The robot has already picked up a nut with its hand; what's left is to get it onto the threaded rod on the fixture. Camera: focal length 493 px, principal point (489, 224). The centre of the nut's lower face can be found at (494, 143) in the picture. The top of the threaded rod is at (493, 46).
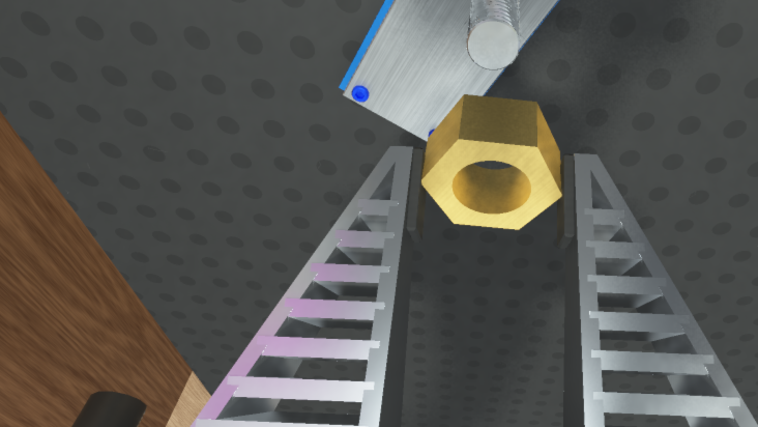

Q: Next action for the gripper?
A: Tilt the nut's tail end 6 degrees closer to the camera, pivoting on its leading end. Shift the nut 0.0014 m left. Then slide it straight on.
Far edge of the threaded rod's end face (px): (492, 69)
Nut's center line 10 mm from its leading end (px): (492, 176)
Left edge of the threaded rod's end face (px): (467, 45)
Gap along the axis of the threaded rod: 0.0453 m
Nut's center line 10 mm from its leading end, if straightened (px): (493, 172)
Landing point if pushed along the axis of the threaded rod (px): (497, 47)
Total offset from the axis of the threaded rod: 0.0014 m
